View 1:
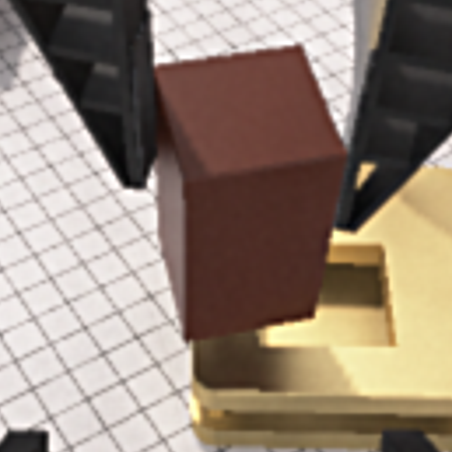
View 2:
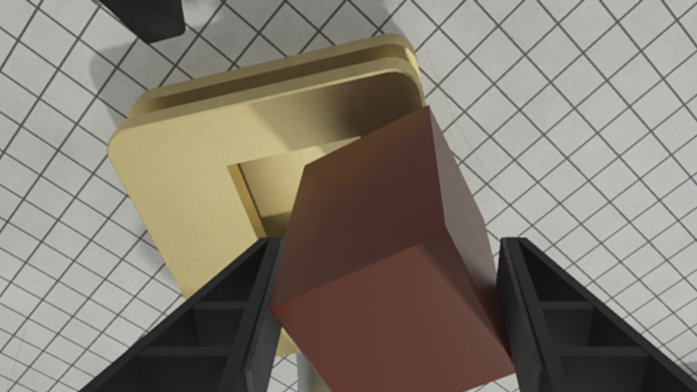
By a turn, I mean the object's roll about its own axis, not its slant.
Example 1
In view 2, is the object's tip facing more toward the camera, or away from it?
Away
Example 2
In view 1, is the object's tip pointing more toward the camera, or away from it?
Away
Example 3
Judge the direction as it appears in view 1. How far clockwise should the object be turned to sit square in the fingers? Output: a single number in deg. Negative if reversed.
27
